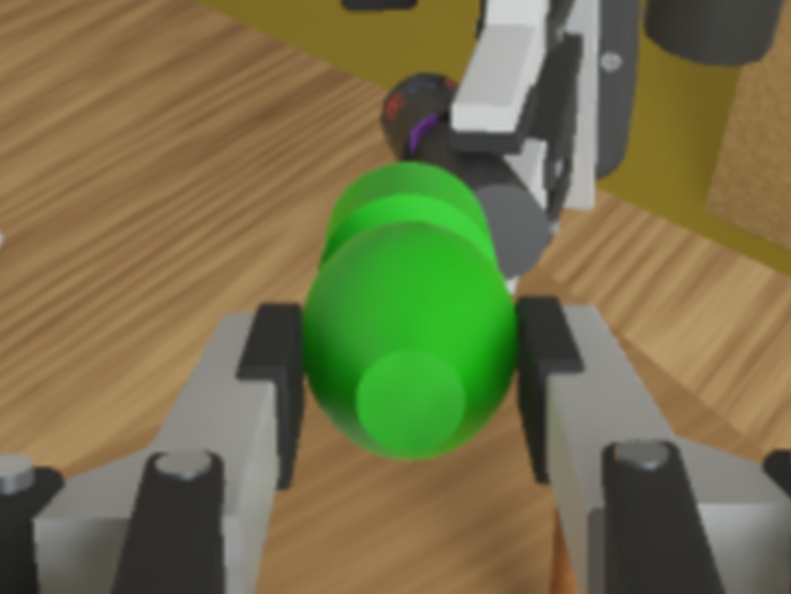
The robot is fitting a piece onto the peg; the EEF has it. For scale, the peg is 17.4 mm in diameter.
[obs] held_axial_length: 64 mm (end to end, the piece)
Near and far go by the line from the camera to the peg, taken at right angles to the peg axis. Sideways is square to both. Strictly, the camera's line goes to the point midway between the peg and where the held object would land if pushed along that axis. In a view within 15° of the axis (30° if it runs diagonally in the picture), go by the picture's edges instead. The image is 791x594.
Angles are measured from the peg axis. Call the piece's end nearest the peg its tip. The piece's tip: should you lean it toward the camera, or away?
toward
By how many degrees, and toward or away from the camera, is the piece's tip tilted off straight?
5 degrees, away from the camera.
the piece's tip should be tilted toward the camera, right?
yes
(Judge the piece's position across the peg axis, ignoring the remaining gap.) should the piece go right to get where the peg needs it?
yes
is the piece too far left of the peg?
yes
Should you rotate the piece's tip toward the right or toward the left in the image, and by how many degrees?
Toward the left, 5°
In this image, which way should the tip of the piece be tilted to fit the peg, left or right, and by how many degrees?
Left, 5 degrees
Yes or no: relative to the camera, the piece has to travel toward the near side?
No
